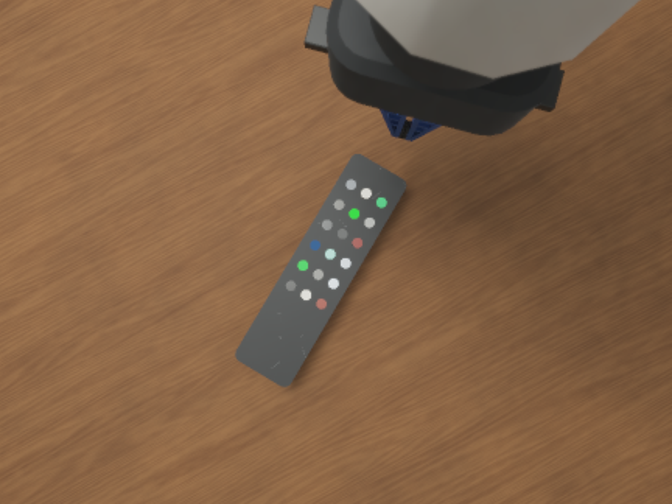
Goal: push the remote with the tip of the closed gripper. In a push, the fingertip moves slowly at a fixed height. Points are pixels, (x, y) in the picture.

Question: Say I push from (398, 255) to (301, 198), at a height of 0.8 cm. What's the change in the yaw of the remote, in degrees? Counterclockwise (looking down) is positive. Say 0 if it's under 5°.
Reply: 41

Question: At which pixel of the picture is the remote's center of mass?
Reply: (321, 269)
